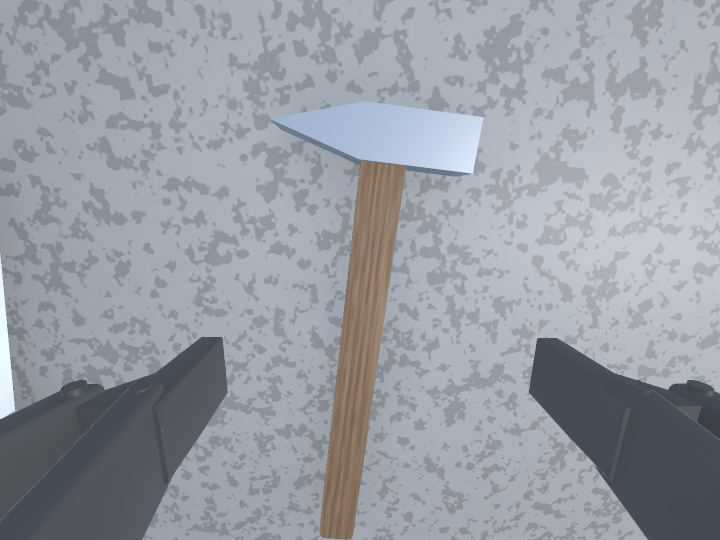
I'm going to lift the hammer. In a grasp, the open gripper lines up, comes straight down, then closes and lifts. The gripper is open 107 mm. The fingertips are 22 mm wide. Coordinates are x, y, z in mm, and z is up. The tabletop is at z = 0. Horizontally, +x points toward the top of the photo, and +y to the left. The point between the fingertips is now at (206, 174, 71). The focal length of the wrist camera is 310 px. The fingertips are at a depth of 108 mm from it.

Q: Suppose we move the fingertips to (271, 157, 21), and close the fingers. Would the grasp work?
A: No.

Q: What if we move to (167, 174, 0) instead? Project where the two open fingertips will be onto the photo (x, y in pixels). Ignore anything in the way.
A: (279, 362) and (458, 362)

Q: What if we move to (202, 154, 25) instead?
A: (304, 323) and (519, 324)

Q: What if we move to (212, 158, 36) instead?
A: (291, 312) and (525, 313)

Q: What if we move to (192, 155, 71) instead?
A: (281, 400) and (578, 400)

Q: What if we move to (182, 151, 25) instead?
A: (311, 360) and (519, 360)

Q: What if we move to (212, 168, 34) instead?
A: (270, 311) and (501, 312)

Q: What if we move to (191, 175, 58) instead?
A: (239, 381) and (505, 381)

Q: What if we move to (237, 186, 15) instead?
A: (240, 249) and (454, 251)
